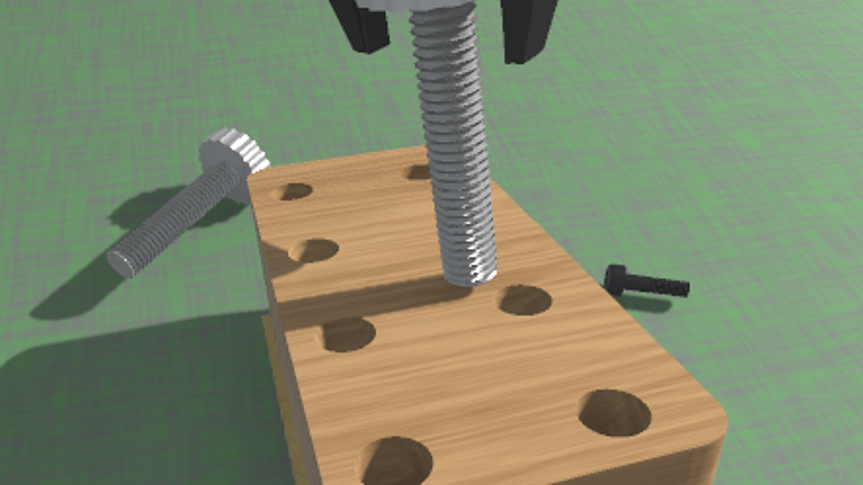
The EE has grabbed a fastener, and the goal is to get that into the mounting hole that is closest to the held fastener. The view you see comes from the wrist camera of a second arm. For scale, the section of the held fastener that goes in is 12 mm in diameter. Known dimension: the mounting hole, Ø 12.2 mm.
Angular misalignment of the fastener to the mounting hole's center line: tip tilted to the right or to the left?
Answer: right

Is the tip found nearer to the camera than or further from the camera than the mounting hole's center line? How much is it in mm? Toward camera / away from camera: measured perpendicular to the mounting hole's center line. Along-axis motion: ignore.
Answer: further, 6.1 mm

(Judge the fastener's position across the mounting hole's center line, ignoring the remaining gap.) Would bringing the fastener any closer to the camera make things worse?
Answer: No

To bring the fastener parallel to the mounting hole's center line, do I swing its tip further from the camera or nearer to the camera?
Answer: nearer

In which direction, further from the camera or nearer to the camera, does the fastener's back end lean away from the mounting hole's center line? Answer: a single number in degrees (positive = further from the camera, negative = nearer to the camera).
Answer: -3
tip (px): (470, 272)
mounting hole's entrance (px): (522, 299)
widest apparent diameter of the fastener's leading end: 54 px
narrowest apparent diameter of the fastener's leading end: 29 px
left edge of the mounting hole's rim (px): (492, 299)
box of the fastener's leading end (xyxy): [443, 258, 497, 287]
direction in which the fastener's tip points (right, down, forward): [0.14, 0.80, 0.58]
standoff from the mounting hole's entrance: 2.7 mm
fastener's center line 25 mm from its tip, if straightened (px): (470, 161)
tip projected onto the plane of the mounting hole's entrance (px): (470, 283)
